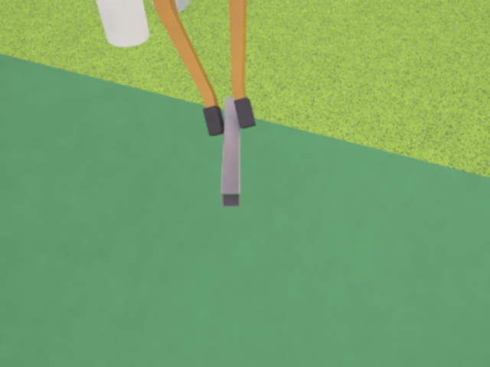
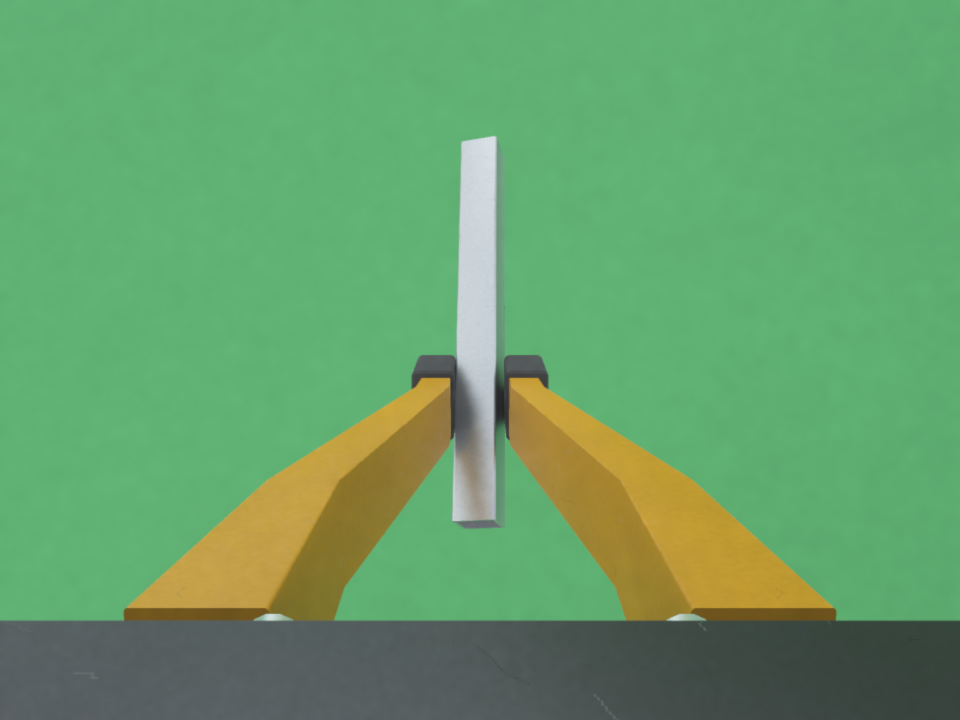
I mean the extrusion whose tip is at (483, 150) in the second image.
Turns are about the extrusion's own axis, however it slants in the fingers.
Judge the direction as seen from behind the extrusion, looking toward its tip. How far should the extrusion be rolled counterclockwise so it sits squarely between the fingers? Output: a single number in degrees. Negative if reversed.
-15

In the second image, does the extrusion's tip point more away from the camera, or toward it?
Away
